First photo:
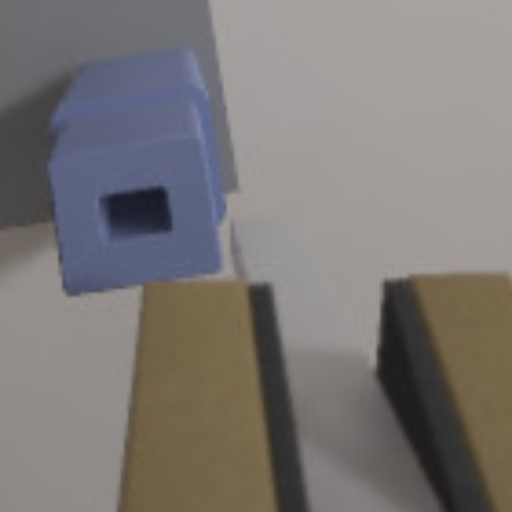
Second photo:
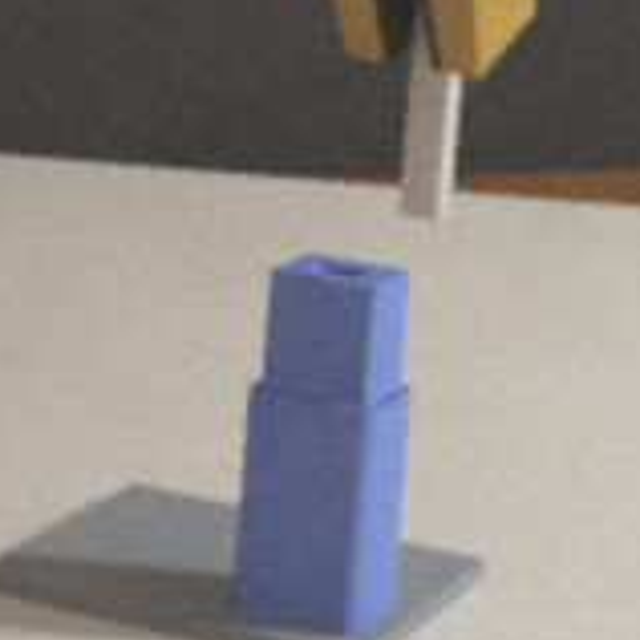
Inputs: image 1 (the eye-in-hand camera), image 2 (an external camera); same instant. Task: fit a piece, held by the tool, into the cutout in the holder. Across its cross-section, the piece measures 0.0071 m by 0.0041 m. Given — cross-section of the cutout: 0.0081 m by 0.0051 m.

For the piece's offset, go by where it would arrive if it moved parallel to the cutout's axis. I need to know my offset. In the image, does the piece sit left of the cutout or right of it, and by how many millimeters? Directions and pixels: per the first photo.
Right of it, 14 mm

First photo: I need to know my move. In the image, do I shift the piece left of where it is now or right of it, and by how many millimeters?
Left of it, 14 mm

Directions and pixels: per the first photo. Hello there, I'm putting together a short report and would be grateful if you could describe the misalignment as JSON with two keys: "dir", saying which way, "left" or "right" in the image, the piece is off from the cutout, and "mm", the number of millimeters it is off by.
{"dir": "right", "mm": 14}

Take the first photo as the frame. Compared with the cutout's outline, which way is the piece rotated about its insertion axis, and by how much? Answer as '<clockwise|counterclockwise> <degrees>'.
clockwise 7

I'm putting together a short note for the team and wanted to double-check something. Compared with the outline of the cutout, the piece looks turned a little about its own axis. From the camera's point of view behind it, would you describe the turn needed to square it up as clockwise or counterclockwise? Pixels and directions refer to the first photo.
Counterclockwise
